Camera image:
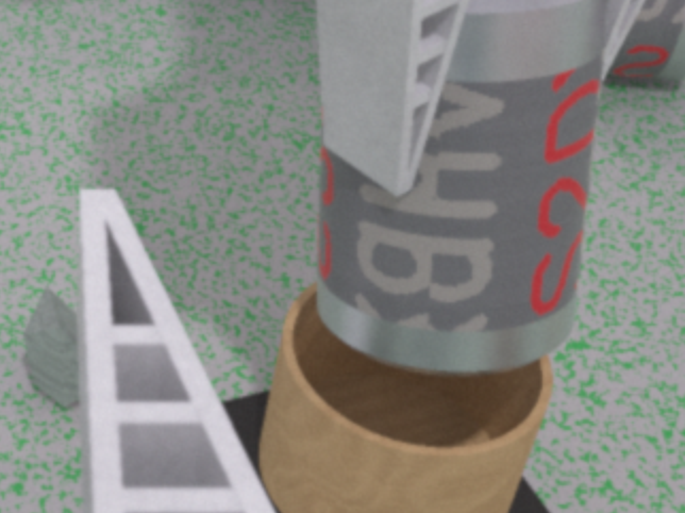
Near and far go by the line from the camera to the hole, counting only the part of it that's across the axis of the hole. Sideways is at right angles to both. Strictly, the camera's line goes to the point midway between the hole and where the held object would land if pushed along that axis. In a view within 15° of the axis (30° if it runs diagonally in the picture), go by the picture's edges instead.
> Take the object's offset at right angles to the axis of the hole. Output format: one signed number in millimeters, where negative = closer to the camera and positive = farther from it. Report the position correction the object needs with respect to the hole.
1.0

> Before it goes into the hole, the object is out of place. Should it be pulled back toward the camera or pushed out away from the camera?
Pushed out

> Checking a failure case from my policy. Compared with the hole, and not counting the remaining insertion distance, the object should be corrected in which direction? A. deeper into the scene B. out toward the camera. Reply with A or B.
A

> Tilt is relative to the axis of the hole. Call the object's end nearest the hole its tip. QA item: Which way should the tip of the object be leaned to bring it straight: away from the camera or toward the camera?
The tip should be leaned 12° away from the camera.

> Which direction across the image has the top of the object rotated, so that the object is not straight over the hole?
Left

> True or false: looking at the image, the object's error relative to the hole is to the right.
True
